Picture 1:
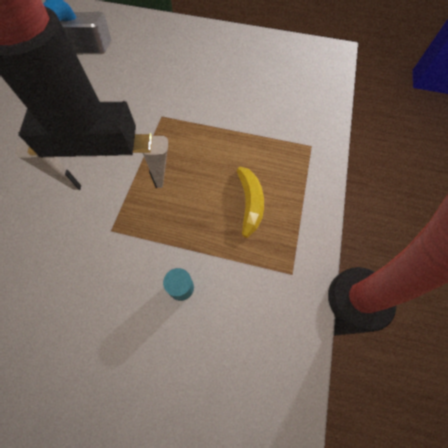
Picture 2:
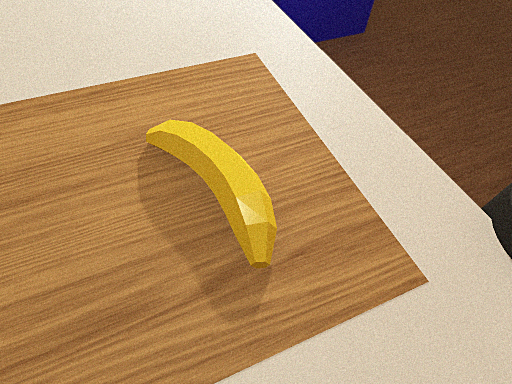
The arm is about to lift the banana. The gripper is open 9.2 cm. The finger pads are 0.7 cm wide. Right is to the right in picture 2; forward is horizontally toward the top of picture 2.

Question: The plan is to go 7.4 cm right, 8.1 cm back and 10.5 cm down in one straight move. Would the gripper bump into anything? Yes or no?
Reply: Yes
